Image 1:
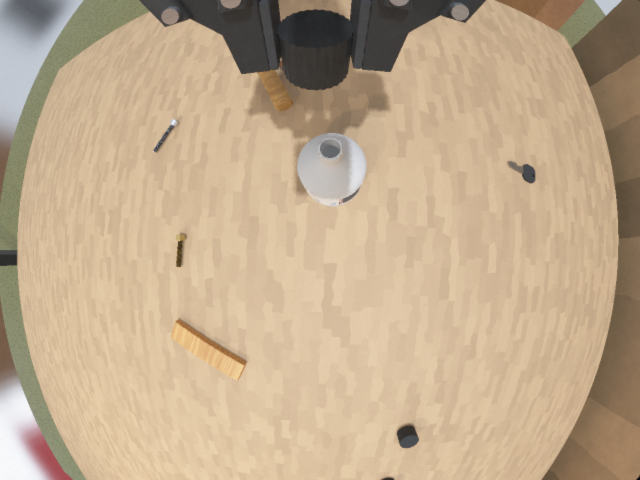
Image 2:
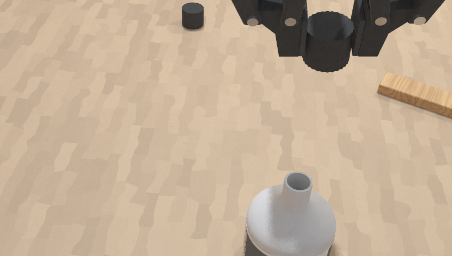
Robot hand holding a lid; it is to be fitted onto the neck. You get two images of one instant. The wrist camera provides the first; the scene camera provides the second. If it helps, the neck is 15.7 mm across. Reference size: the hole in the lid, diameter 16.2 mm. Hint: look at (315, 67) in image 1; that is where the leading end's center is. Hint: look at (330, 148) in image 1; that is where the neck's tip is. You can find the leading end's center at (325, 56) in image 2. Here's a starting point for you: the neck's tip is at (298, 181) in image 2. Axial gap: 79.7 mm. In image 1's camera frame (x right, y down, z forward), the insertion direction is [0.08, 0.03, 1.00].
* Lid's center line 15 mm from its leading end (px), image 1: (315, 32)
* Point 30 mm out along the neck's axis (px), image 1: (328, 126)
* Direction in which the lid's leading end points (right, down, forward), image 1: [0.00, 0.13, 0.99]
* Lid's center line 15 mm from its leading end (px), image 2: (328, 30)
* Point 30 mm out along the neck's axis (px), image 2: (306, 140)
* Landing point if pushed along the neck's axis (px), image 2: (301, 178)
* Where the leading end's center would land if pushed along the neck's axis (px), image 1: (327, 152)

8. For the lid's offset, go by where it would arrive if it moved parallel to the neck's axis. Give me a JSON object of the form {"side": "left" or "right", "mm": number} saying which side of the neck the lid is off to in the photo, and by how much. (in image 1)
{"side": "left", "mm": 2}

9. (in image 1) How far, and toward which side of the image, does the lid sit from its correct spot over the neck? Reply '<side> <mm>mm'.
left 2mm

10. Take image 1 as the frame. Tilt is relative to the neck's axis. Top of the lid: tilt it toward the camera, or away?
Toward

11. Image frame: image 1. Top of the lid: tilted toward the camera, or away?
Away

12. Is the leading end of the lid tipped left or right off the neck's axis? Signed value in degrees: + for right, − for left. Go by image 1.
-5

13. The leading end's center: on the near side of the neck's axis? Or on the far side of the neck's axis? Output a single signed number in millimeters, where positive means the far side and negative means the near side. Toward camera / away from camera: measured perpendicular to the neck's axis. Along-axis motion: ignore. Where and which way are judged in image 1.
-2
